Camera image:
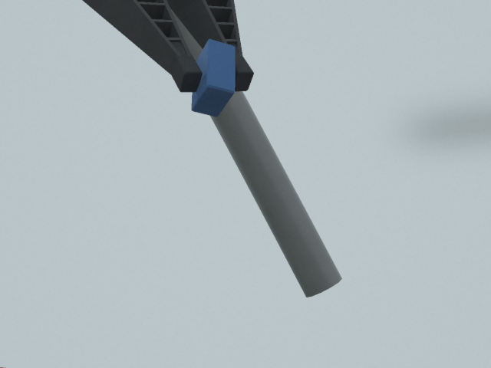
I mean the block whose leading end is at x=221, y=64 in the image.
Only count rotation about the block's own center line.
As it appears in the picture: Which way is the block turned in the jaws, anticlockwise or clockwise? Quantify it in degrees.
clockwise, 17°
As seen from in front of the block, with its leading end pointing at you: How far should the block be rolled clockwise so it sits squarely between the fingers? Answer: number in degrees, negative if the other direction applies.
-17
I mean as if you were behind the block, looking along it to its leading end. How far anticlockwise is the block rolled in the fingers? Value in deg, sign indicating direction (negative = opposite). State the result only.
17
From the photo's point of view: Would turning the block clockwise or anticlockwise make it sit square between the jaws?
anticlockwise
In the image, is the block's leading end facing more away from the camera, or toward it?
toward
